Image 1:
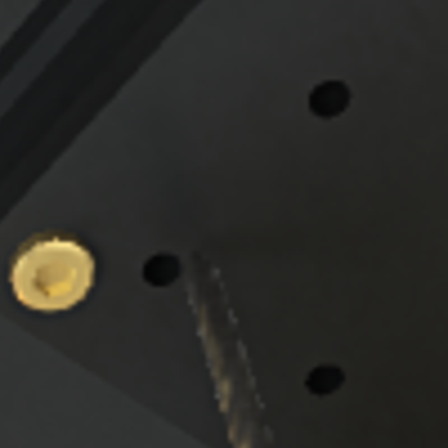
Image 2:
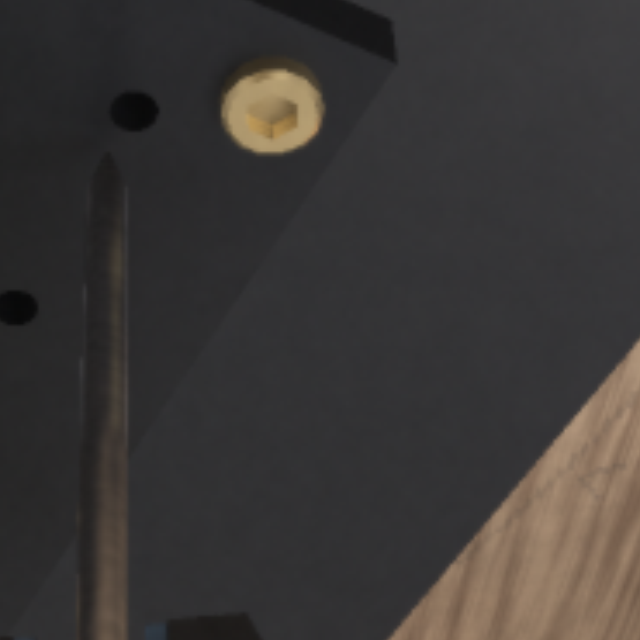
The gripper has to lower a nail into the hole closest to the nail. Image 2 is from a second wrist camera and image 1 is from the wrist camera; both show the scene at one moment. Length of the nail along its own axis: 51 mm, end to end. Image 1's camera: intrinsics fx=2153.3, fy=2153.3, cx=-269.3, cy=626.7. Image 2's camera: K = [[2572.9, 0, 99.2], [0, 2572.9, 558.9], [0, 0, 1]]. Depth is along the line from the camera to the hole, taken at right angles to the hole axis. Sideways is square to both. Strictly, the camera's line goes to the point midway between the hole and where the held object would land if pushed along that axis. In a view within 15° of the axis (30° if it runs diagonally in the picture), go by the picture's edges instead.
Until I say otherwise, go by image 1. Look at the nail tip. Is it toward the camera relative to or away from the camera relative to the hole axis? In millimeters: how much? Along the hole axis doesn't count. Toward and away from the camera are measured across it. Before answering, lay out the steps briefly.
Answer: Image 1: tip at [194, 252], hole at [162, 270]
Image 2: tip at [107, 154], hole at [134, 111]
Let g be the gap along the axis, d the offset away from image 1's camera, and s the offset to the right in image 1
s ≈ 2.6 mm
In image 1 it looks -0.5 mm out along the axis: 0.56 g + 0.83 d - 0.01 s = -0.5
In image 2 it looks 2.6 mm out along the axis: 0.58 g - 0.71 d + 0.41 s = 2.6
Solving: g = 1.1 mm, d = -1.3 mm
=> Toward, 1.3 mm
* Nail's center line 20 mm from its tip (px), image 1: [242, 412]
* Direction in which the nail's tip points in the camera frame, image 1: [0.00, -0.66, 0.75]
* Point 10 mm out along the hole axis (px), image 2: [133, 212]
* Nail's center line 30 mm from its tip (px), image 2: [102, 494]
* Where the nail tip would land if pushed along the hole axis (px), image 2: [107, 144]
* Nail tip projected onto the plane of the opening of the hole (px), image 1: [192, 245]

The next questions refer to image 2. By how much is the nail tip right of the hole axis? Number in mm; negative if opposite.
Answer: -1.6
